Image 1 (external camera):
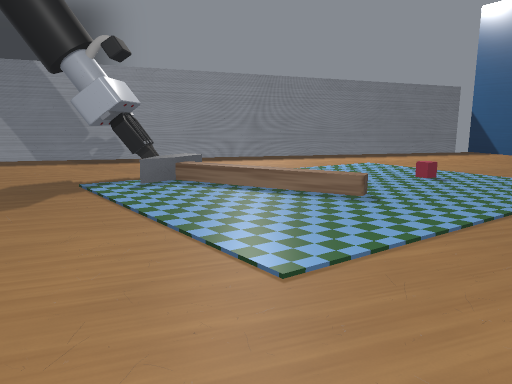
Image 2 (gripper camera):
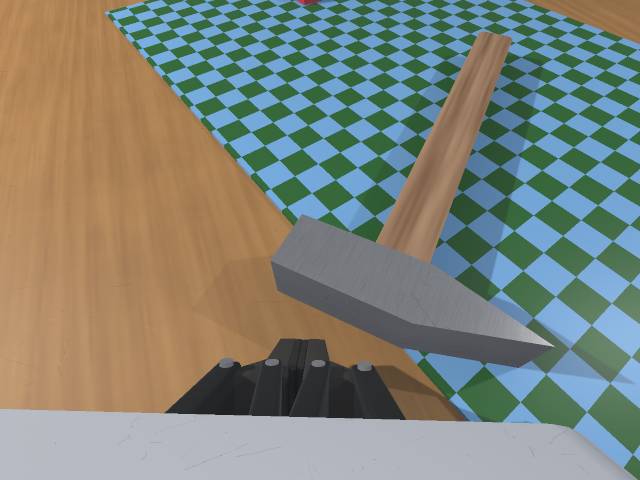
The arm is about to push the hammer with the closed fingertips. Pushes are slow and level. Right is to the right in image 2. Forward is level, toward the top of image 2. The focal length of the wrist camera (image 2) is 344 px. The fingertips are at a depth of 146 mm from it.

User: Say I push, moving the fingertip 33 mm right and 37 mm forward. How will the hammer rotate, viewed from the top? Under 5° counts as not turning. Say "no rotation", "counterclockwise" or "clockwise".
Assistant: no rotation

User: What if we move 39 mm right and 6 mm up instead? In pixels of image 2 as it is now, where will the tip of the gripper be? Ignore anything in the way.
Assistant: (395, 355)

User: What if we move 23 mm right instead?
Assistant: (357, 360)
